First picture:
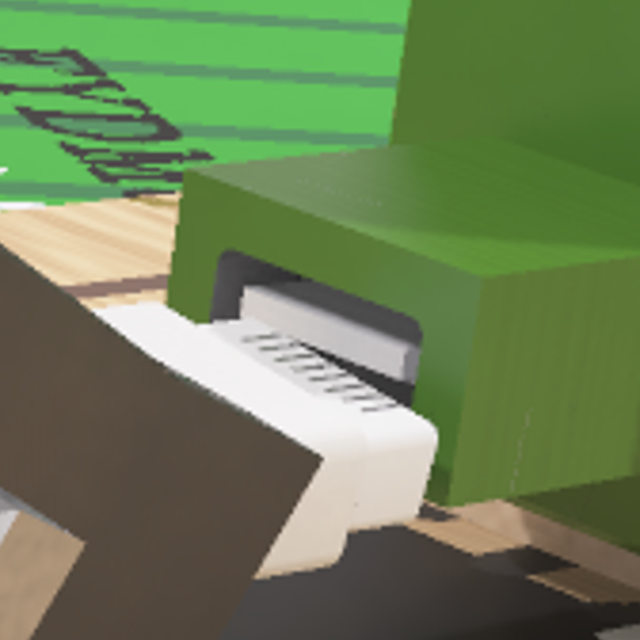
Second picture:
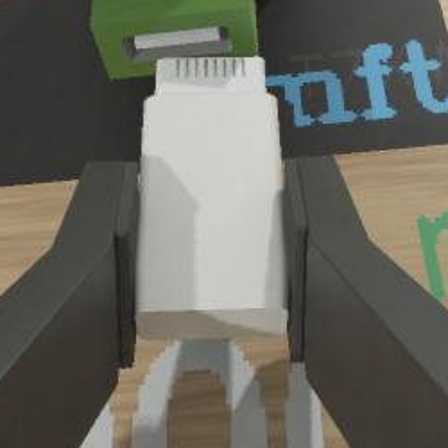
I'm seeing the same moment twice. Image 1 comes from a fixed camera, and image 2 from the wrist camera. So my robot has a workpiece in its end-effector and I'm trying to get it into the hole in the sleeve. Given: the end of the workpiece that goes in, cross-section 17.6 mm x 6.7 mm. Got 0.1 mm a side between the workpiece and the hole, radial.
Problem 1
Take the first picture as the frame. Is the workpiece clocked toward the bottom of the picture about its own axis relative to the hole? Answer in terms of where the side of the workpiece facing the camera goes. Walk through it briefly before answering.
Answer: Across its tip, its midline runs from [318, 466] to [344, 369]
Matched to the hole, that would run from [323, 469] to [339, 367]
So it's rolled about 8° toward the bottom of the picture
=> yes
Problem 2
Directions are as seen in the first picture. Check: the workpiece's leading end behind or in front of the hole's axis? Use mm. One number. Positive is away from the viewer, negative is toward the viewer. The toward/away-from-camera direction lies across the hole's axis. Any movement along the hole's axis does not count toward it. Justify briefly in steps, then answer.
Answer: The first picture: tip at [331, 418], hole at [313, 335]
The second picture: tip at [210, 69], hole at [177, 44]
Let g be the gap along the axis, d the offset away from the first picture's camera, and s the offset downward in the first picture
s ≈ 5.3 mm
In the first picture it looks -0.4 mm out along the axis: 0.68 g + 0.73 d - 0.01 s = -0.4
In the second picture it looks 5.7 mm across the axis (right is positive): -0.84 d + 0.54 s = 5.7
Solving: g = 3.1 mm, d = -3.4 mm
=> -3.4
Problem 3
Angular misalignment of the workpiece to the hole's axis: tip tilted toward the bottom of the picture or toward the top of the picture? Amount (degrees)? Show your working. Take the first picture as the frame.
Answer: Tip at [331, 418]
10 mm back along its center line: [219, 435]
If it were straight, that would be at [220, 435]
The difference has a component of 0.8 px toward the top of the picture
At about 16.41 px/mm, that's 0.8 / 16.41 = 0.0 mm
Its tail end leans asin(0.0 / 10) = 0° that way
=> 0°
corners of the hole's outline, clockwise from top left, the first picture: [220, 244], [424, 321], [408, 428], [204, 347]
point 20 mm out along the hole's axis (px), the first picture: [89, 366]
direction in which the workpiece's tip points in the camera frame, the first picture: [0.67, -0.06, 0.74]
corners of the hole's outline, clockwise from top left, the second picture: [119, 37], [227, 25], [232, 51], [128, 62]
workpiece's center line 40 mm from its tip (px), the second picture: [212, 321]
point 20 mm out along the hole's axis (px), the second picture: [175, 153]
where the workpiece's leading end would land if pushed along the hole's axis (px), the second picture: [210, 54]
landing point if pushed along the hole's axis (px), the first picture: [363, 413]
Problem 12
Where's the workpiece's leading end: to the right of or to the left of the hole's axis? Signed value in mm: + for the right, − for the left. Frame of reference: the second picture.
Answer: 5.6
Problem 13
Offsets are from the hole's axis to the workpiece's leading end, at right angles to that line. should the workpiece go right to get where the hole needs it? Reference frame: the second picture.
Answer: no
